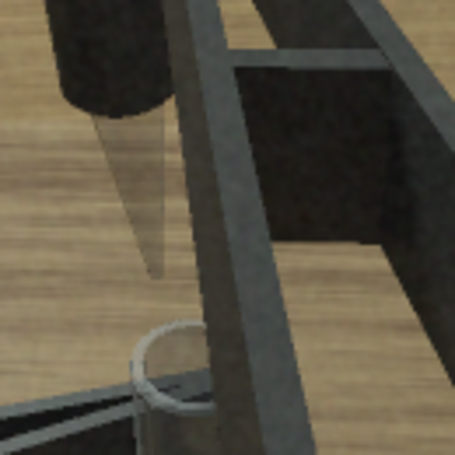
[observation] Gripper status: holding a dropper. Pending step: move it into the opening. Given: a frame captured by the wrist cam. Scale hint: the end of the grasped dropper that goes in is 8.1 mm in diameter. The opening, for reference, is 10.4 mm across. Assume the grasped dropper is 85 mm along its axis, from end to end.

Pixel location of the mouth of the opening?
[193, 362]
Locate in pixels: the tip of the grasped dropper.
[156, 274]
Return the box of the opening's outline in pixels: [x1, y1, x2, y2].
[142, 326, 245, 402]
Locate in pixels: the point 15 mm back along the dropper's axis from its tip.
[134, 144]
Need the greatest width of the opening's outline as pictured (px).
103
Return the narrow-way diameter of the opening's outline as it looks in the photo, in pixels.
76
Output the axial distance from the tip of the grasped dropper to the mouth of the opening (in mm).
9.6
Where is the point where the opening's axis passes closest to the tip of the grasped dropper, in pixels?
[188, 281]
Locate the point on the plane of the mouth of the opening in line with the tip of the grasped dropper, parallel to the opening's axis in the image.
[163, 354]
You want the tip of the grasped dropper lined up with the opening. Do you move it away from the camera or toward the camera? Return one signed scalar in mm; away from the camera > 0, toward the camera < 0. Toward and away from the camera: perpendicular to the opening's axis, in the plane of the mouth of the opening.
-1.2
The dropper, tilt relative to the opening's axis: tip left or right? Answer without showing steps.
right
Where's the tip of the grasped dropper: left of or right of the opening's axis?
left
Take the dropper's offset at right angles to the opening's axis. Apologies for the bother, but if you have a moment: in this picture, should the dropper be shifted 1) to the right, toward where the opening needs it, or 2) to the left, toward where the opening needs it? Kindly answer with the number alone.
1
